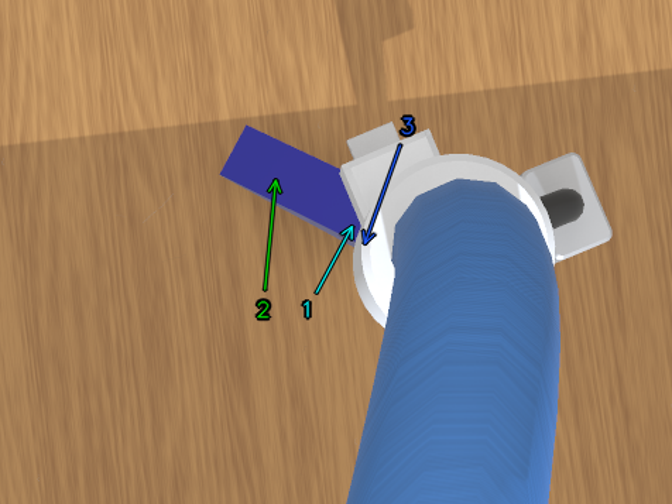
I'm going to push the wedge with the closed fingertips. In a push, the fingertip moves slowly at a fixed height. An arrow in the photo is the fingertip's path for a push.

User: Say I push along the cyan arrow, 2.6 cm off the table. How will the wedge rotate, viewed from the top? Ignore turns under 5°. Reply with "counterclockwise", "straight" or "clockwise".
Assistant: counterclockwise
